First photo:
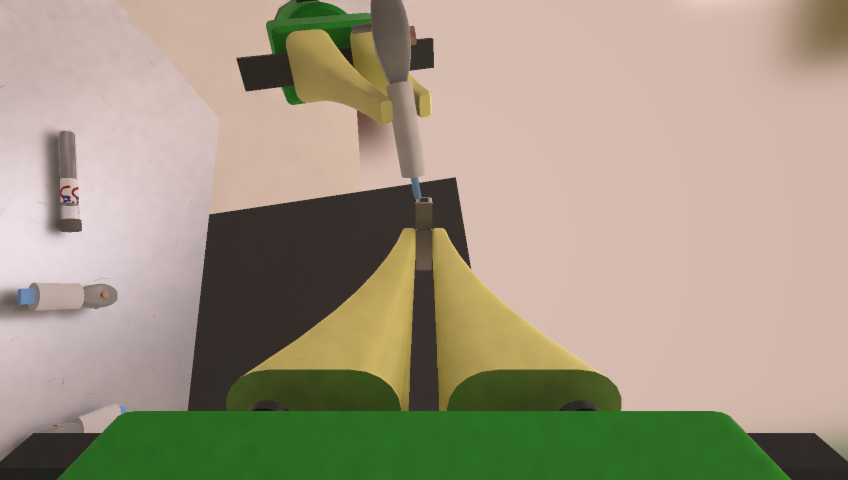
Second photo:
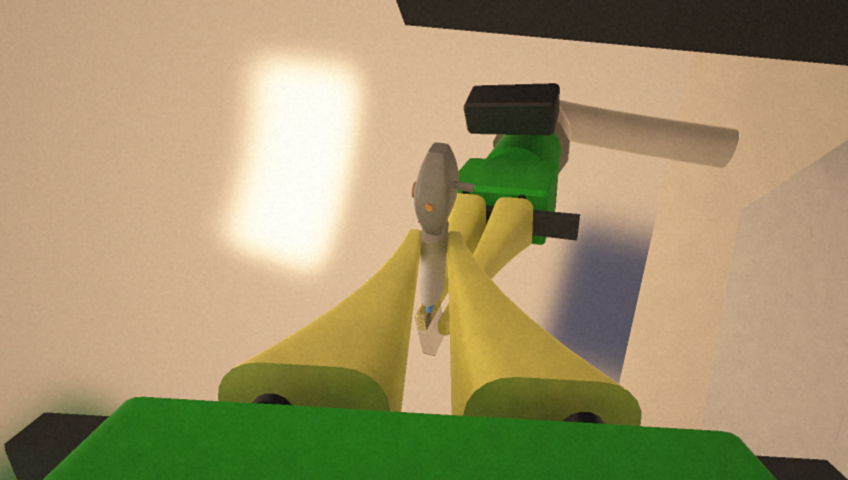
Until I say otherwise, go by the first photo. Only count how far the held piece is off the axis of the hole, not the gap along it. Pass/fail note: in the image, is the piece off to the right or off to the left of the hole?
Off to the left

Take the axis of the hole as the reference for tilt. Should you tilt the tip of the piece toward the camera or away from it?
toward

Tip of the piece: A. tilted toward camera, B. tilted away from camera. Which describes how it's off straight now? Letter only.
B

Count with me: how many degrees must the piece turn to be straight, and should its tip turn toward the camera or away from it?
2 degrees, toward the camera.

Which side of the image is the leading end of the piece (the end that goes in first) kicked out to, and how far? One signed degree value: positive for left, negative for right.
-9°

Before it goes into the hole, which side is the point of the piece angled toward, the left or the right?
It's angled toward the right.
